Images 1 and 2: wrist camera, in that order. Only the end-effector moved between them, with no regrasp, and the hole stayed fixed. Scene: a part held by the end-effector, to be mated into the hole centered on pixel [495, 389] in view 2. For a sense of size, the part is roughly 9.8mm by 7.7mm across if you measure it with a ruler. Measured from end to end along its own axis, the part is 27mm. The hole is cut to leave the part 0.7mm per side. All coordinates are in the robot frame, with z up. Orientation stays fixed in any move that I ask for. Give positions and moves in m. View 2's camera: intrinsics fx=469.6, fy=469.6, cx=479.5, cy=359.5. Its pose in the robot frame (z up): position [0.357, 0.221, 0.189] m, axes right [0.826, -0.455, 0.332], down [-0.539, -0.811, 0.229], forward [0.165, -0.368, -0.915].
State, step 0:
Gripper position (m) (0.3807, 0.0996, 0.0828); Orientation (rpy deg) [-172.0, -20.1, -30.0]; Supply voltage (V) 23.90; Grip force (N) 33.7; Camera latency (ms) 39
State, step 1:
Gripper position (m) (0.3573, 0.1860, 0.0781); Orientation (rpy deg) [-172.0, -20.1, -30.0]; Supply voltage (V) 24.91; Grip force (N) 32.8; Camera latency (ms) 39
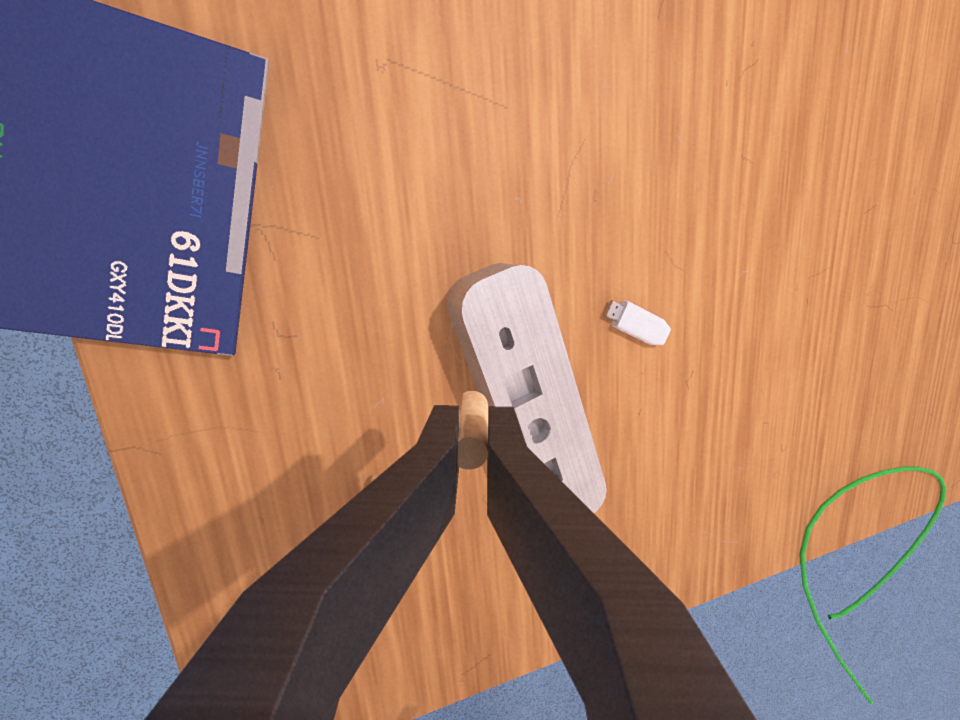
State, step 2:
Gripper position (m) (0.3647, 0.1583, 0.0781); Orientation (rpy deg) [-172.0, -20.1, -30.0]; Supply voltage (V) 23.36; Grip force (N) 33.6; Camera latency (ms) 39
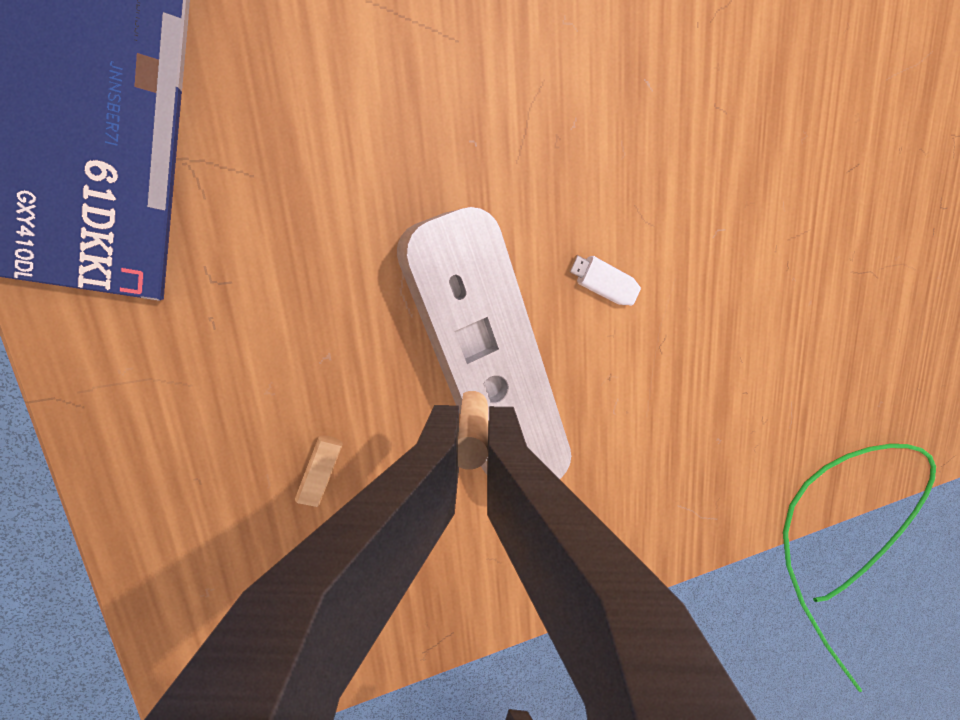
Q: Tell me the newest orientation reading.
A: [-172.0, -20.1, -30.0]
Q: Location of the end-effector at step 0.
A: (0.3807, 0.0996, 0.0828)
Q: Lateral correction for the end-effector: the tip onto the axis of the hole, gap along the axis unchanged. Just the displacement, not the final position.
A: (0.0153, -0.0178, 0.0000)
